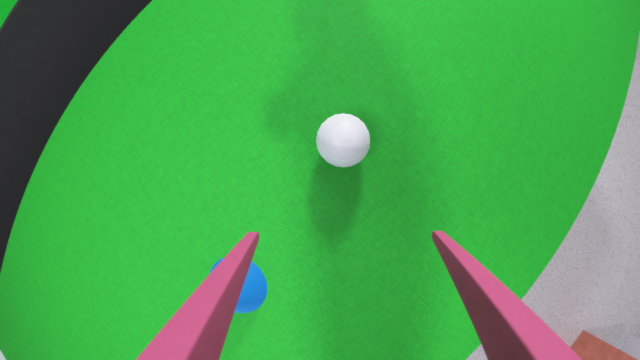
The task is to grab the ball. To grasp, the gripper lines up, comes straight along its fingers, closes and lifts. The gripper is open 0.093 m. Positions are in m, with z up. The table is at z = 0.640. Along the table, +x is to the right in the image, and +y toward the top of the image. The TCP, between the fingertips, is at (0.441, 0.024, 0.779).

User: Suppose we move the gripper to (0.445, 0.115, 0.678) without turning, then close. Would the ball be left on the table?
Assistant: Yes.

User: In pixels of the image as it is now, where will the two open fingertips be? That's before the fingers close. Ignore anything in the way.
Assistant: (291, 114) and (393, 115)

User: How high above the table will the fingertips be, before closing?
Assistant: 0.038 m

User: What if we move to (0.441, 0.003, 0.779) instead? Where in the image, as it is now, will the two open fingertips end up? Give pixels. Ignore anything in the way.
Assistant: (260, 272) and (429, 270)

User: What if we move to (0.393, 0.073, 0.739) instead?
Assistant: (207, 153) and (340, 152)

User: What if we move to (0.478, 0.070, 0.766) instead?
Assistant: (329, 151) and (478, 153)

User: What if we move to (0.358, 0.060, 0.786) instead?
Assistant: (126, 168) and (273, 165)

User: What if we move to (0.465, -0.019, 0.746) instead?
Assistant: (309, 291) and (443, 285)

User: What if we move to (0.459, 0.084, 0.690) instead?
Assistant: (306, 146) and (414, 147)

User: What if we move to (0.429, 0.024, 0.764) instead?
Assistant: (245, 230) and (403, 230)

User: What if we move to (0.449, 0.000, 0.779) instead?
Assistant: (274, 278) and (442, 275)
